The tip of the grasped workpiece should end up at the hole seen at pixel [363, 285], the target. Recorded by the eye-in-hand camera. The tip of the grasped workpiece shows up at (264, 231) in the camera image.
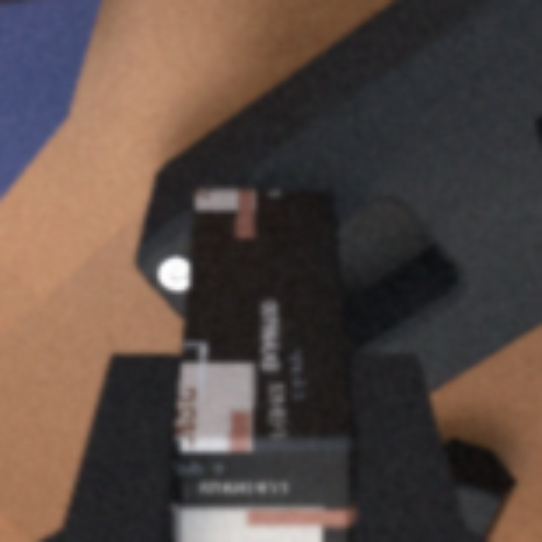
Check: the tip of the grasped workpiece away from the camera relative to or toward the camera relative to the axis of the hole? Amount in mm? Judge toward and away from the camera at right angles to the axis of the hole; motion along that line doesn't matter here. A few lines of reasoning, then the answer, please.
Leading end at (264, 231), hole at (363, 285)
Gap along the axis ≈ 3.9 mm
Pushed straight in, it lands at (265, 217)
Its miss has a component of 63.7 px toward the camera
Scale that way ≈ 6.36 px/mm
Offset = 63.7 / 6.36 = 10.0 mm
=> toward, 10.0 mm
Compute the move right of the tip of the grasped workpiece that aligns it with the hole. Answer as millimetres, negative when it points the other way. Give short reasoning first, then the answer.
Leading end at (264, 231), hole at (363, 285)
Gap along the axis ≈ 3.9 mm
Pushed straight in, it lands at (265, 217)
Its miss has a component of 100.2 px left
Scale that way ≈ 7.26 px/mm
Offset = 100.2 / 7.26 = 13.8 mm
=> 13.8
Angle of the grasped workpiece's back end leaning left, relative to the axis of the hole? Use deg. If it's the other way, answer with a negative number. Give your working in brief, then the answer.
Leading end at (264, 231)
50 mm back along its center line: (264, 470)
If it were straight, that would be at (242, 466)
The difference has a component of 22.3 px right
At about 9.51 px/mm, that's 22.3 / 9.51 = 2.3 mm
Its back end leans asin(2.3 / 50) = 3° that way, so its leading end points left
=> -3
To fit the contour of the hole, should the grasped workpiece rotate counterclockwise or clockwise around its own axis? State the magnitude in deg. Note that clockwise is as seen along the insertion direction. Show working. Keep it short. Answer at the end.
Across its leading end, its midline runs from (201, 231) to (327, 231)
Matched to the hole, that would run from (215, 265) to (314, 196)
So it's rolled about 39° clockwise
=> counterclockwise, 39°
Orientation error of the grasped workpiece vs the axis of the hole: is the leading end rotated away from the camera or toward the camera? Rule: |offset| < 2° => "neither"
neither
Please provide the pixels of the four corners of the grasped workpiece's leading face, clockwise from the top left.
(200, 192), (328, 192), (326, 270), (201, 270)
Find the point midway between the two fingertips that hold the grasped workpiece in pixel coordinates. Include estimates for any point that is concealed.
(264, 416)
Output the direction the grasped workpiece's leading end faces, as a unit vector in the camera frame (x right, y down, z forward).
[0.00, -0.36, 0.93]
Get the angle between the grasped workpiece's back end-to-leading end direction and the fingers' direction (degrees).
0°
